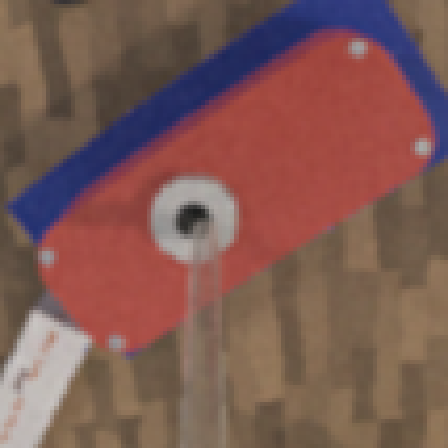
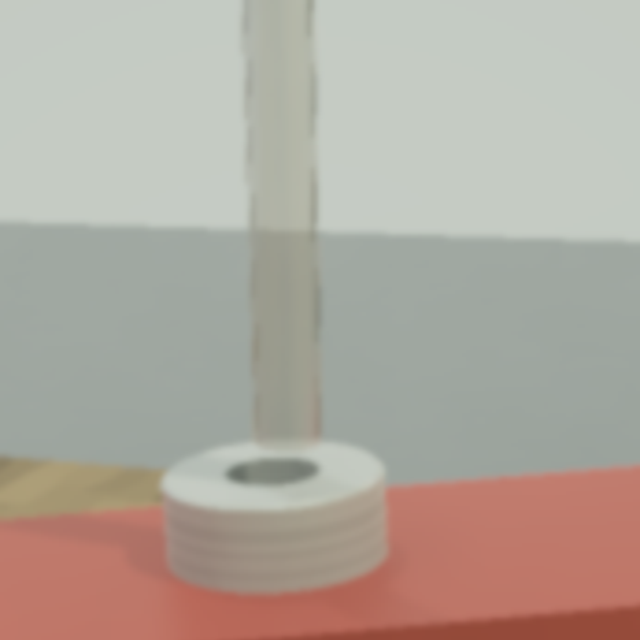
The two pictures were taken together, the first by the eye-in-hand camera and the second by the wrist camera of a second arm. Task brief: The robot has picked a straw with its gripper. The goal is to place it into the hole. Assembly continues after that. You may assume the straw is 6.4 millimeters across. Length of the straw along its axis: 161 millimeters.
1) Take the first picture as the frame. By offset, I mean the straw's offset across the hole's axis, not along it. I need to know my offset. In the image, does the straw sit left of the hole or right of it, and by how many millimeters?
Right of it, 3.1 mm

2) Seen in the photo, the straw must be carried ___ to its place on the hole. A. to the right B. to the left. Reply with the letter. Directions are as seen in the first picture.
B

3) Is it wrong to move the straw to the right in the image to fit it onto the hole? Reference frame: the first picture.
Yes

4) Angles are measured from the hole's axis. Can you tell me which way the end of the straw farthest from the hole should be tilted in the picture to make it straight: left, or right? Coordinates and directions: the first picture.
Left

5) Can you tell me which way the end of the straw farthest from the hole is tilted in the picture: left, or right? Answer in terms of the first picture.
Right

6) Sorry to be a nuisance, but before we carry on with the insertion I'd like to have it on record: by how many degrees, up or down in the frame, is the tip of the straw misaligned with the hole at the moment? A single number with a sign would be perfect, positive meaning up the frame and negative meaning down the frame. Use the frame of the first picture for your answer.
+2°

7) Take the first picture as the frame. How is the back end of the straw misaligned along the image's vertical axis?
Tilted down

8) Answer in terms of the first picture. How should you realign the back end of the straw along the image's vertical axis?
Tilt it up

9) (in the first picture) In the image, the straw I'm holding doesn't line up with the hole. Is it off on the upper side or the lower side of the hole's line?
lower

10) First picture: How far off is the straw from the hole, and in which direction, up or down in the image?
1.7 mm down

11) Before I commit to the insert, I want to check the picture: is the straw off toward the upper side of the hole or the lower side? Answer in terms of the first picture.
It's off toward the lower side in the picture.
